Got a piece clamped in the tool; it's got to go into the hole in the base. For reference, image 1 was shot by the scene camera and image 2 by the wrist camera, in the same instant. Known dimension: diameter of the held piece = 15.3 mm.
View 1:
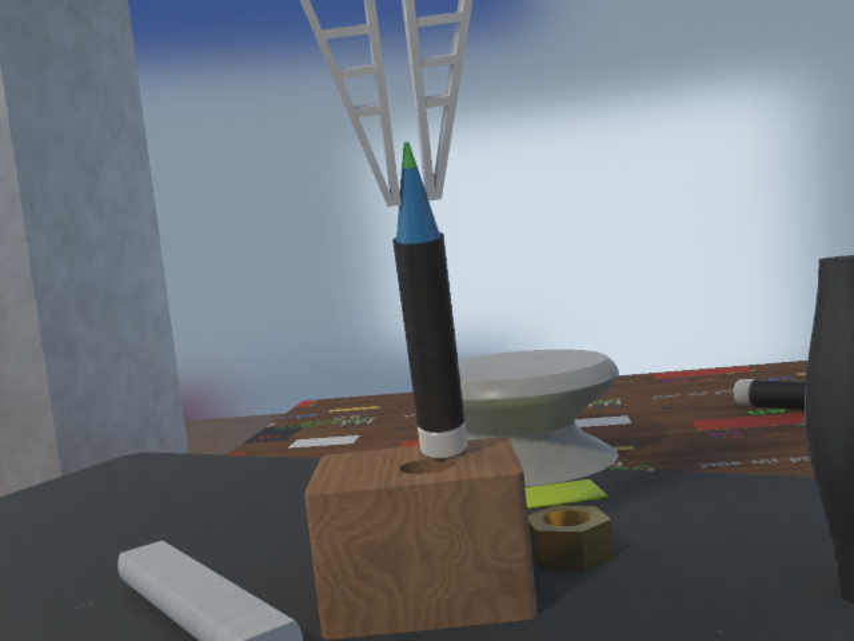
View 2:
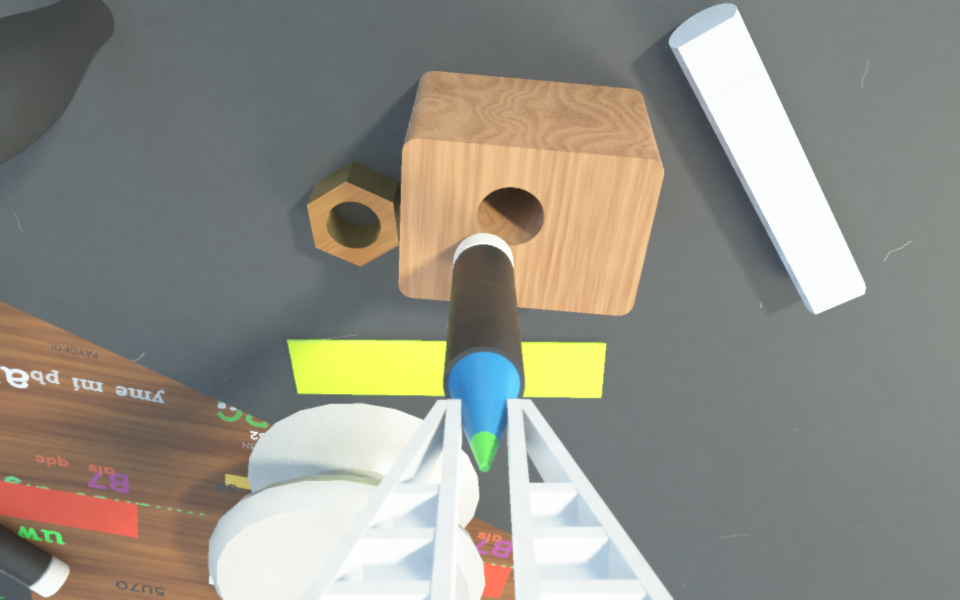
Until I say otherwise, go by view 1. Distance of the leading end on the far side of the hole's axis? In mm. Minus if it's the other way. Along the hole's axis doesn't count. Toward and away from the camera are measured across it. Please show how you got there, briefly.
View 1: leading end at [444, 448], hole at [427, 465]
View 2: leading end at [483, 260], hole at [510, 217]
Let g be the gap along the axis, d the offset away from view 1's camera, and s the offset to the right in view 1
s ≈ 6.0 mm
In view 1 it looks 5.0 mm out along the axis: 0.97 g + 0.25 d = 5.0
In view 2 it looks 11.3 mm out along the axis: 0.51 g + 0.86 d - 0.06 s = 11.3
Solving: g = 2.0 mm, d = 12.4 mm
Final answer: 12.4
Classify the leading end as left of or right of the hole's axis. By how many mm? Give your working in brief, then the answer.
Leading end at [444, 448], hole at [427, 465]
Gap along the axis ≈ 1.9 mm
Pushed straight in, it lands at [444, 453]
Its miss has a component of 18.9 px right
Scale that way ≈ 3.17 px/mm
Offset = 18.9 / 3.17 = 6.0 mm
Final answer: right, 6.0 mm
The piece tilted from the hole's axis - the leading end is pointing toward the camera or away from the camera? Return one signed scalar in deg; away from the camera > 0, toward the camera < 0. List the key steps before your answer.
If it were straight, the piece would be seen about 76° from end-on
It's seen about 61° from end-on
Its tail end leans 76 - 61 = 15° toward the camera, so its leading end points away from the camera
Final answer: 15
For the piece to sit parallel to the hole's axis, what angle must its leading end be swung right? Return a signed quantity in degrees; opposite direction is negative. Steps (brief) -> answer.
Leading end at [444, 448]
50 mm back along its center line: [426, 302]
If it were straight, that would be at [428, 294]
The difference has a component of 3.1 px left
At about 3.23 px/mm, that's 3.1 / 3.23 = 1.0 mm
Its tail end leans asin(1.0 / 50) = 1° that way, so its leading end points right
Final answer: -1
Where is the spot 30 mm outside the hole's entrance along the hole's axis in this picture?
[416, 370]
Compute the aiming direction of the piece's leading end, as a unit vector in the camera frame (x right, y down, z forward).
[0.12, 0.93, 0.35]
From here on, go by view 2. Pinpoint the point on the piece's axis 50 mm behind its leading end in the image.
[483, 338]
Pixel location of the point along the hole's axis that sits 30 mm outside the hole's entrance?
[509, 285]
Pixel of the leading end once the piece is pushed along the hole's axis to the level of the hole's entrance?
[483, 256]
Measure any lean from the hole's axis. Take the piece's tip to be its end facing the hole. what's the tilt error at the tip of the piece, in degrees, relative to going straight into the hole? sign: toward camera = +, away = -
-15°
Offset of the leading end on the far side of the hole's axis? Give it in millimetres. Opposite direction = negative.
12.3
